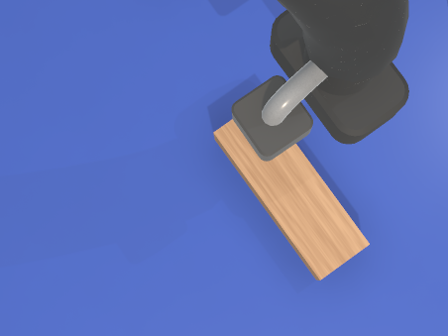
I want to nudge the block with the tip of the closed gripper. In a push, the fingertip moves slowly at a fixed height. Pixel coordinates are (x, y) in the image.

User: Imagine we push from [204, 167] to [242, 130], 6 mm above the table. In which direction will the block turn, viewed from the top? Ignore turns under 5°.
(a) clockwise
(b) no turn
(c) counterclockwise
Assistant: a
